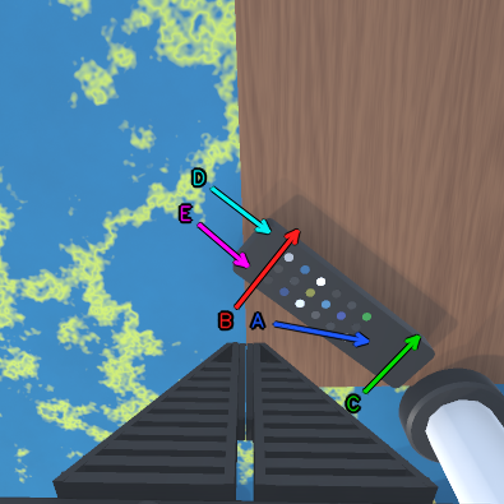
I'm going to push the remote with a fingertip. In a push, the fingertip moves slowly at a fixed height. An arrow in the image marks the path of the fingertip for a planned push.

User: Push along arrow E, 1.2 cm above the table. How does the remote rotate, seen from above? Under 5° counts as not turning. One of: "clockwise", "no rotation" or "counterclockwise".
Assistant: no rotation
